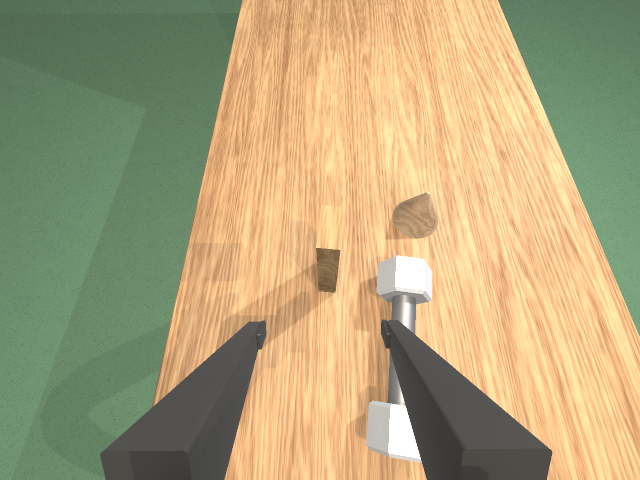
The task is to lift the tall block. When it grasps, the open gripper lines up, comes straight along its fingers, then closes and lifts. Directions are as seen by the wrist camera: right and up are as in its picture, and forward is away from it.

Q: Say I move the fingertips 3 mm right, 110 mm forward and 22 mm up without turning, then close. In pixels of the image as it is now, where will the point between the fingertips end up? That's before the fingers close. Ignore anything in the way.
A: (325, 266)

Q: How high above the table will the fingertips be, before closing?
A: 88 mm

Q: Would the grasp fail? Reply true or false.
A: true

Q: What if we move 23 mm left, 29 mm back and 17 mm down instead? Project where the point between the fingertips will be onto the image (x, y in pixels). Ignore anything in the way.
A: (271, 384)

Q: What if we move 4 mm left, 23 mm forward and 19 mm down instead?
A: (316, 348)
